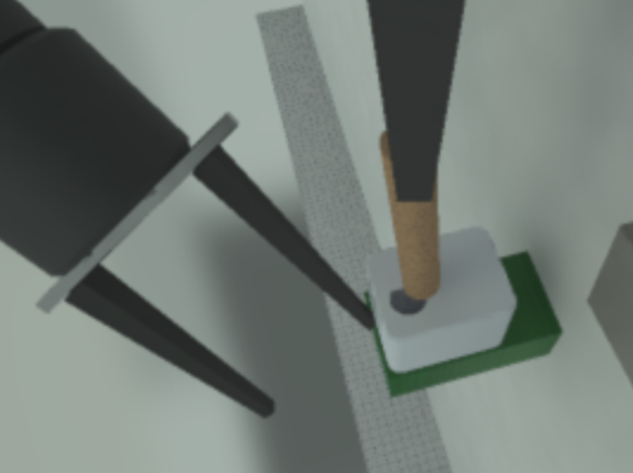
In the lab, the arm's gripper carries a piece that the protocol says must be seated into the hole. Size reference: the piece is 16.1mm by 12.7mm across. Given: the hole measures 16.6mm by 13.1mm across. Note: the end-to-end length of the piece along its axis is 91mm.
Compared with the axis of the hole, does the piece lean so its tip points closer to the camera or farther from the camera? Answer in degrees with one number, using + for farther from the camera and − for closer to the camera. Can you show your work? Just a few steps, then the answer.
Tip at [421, 282]
50 mm back along its center line: [415, 220]
If it were straight, that would be at [423, 216]
The difference has a component of 4.1 px closer to the camera
At about 2.39 px/mm, that's 4.1 / 2.39 = 1.7 mm
Its rear end leans asin(1.7 / 50) = 2° that way, so its tip points farther from the camera
Answer: 2
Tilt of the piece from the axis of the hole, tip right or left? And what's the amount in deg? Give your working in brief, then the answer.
Tip at [421, 282]
50 mm back along its center line: [415, 220]
If it were straight, that would be at [423, 216]
The difference has a component of 8.4 px left
At about 2.86 px/mm, that's 8.4 / 2.86 = 2.9 mm
Its rear end leans asin(2.9 / 50) = 3° that way, so its tip points right
Answer: right, 3°
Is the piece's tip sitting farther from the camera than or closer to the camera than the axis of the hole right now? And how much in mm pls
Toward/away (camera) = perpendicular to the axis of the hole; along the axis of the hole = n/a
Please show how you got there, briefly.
Tip at [421, 282], hole at [408, 297]
Gap along the axis ≈ 0.7 mm
Pushed straight in, it lands at [421, 283]
Its miss has a component of 14.0 px farther from the camera
Scale that way ≈ 2.07 px/mm
Offset = 14.0 / 2.07 = 6.8 mm
Answer: farther, 6.8 mm
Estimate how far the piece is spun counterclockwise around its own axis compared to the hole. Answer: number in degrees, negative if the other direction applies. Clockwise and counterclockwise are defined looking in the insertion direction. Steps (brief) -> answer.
Across its tip, its midline runs from [403, 285] to [440, 280]
Matched to the hole, that would run from [403, 287] to [439, 277]
So it's rolled about 10° clockwise
Answer: -10
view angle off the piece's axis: 26°
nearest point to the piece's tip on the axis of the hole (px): [408, 296]
